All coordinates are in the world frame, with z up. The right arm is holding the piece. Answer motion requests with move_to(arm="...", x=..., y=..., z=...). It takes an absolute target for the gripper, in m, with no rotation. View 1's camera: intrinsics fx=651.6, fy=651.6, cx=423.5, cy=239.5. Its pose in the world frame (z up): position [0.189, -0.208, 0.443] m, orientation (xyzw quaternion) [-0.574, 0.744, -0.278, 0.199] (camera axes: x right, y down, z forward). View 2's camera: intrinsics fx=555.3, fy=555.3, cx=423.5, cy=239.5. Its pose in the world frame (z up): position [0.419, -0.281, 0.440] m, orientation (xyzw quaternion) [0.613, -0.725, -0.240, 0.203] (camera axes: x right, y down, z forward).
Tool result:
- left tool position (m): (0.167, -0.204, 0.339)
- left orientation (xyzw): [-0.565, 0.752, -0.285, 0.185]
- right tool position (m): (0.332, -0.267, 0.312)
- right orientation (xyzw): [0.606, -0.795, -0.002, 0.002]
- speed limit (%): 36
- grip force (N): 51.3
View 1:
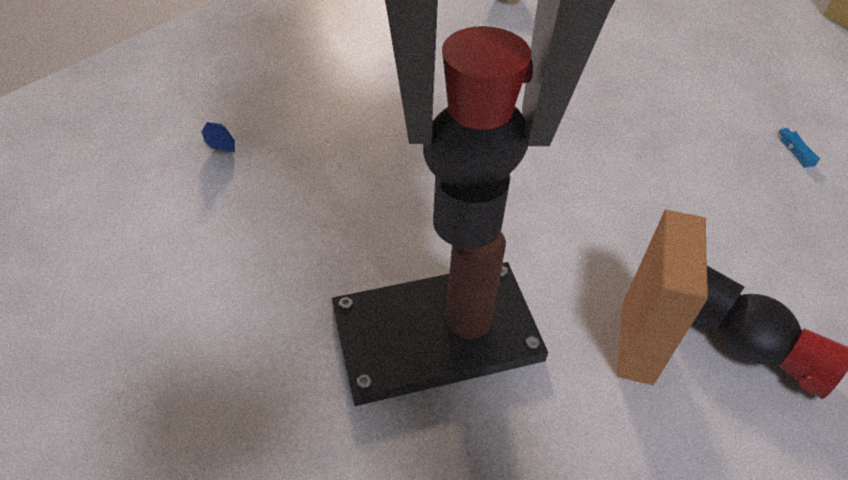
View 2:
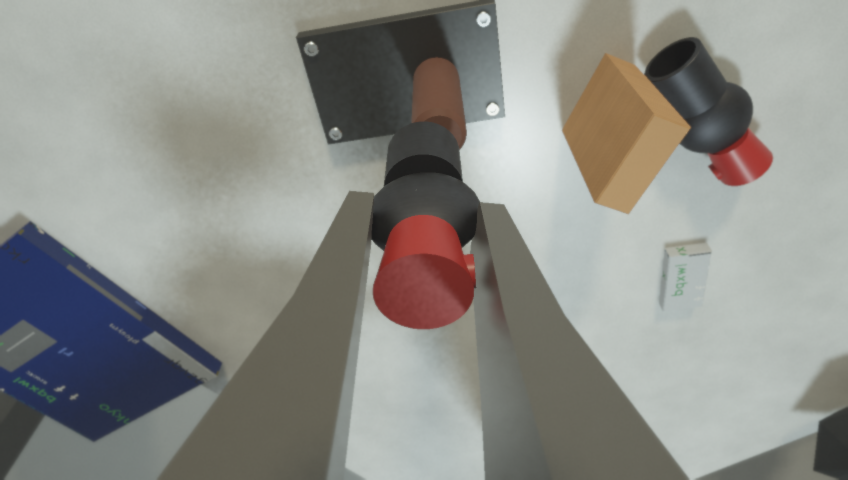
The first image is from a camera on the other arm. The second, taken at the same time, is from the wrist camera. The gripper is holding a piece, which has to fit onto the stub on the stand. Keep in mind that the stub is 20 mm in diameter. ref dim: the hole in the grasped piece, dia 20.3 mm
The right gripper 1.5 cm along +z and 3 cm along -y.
move_to(arm="right", x=0.332, y=-0.297, z=0.327)

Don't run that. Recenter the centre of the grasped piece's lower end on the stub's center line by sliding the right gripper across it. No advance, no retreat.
move_to(arm="right", x=0.332, y=-0.273, z=0.312)
